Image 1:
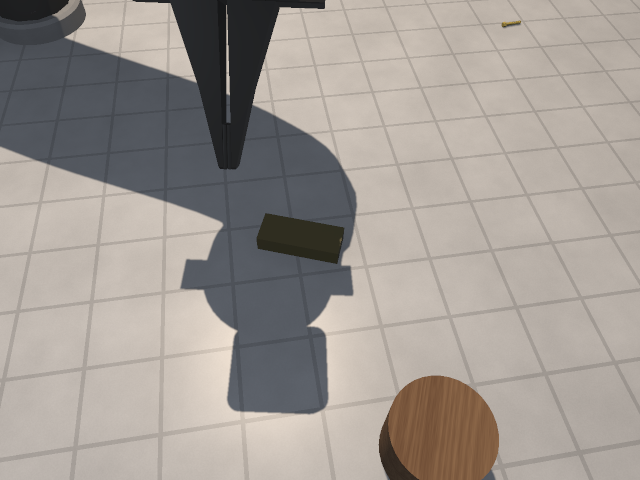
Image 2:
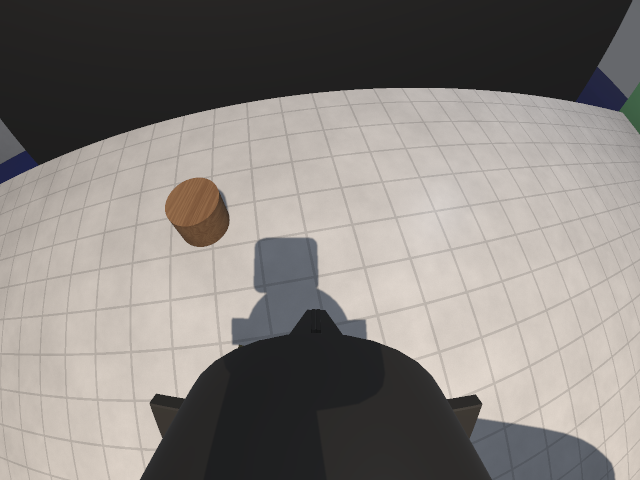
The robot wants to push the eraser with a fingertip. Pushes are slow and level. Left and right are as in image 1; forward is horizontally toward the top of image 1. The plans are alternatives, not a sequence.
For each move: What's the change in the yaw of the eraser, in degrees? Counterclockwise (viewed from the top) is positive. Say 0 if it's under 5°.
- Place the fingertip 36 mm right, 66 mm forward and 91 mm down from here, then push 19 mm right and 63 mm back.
-41
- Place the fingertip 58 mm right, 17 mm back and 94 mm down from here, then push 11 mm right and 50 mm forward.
56
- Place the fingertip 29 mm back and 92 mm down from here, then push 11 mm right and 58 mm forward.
-36
